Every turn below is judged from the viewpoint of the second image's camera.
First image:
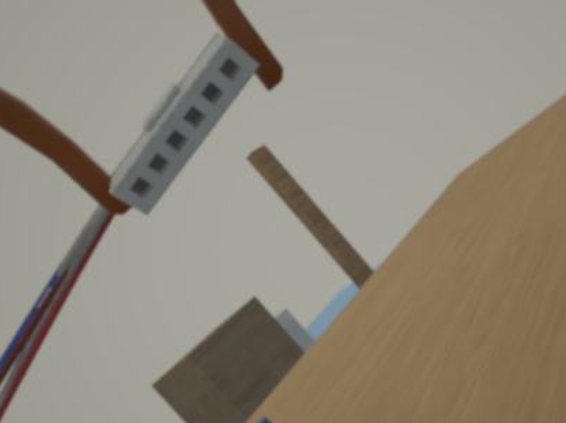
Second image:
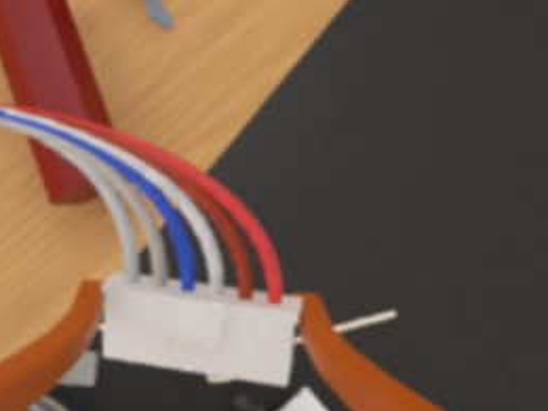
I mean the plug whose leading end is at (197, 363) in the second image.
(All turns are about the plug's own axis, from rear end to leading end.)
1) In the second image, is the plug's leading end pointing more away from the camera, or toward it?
away

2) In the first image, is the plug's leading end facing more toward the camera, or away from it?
toward

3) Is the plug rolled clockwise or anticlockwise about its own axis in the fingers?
clockwise
